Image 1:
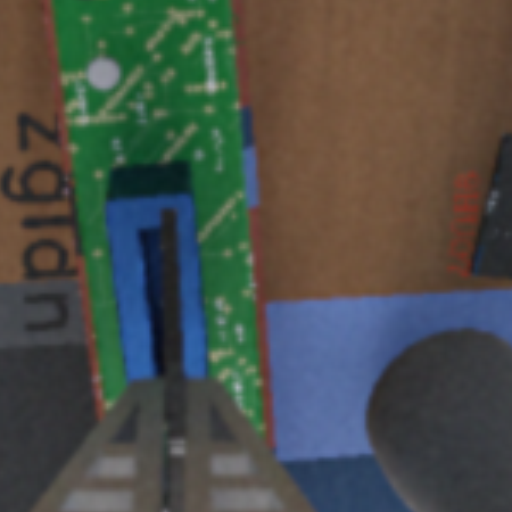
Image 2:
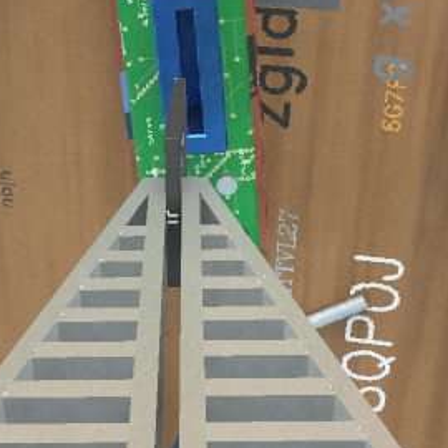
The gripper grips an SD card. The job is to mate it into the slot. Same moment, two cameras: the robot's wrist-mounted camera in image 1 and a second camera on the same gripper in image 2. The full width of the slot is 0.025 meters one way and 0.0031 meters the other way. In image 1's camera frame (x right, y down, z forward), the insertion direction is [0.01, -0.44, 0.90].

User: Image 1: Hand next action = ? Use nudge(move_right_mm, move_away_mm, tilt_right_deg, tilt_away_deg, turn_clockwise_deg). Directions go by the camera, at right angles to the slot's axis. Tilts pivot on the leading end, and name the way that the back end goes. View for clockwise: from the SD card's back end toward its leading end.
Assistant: nudge(-1.4, 8.6, -2, -8, -4)
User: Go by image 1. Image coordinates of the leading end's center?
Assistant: [170, 288]
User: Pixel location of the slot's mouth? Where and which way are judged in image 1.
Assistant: [159, 312]
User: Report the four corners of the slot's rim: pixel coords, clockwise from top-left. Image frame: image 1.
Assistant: [138, 229], [161, 227], [179, 389], [157, 391]
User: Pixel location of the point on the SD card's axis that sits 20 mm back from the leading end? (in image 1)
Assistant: [174, 383]
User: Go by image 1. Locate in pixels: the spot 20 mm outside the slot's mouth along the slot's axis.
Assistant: [156, 383]
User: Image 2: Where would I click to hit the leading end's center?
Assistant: [181, 142]
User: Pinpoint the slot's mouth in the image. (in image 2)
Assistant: [190, 75]
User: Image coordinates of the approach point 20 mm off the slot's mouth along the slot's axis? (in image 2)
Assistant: [191, 124]
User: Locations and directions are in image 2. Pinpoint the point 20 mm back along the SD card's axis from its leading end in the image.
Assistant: [176, 184]
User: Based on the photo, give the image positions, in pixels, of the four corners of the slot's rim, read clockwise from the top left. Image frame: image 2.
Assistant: [175, 11], [193, 10], [204, 134], [187, 136]
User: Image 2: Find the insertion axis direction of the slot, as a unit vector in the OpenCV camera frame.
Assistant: [0.01, -0.45, 0.90]
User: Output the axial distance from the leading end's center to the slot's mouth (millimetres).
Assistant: 10.4 mm
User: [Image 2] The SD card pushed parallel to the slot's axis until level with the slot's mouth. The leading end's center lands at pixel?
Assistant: [181, 117]
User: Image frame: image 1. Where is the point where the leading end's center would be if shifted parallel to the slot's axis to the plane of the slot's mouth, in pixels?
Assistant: [171, 255]
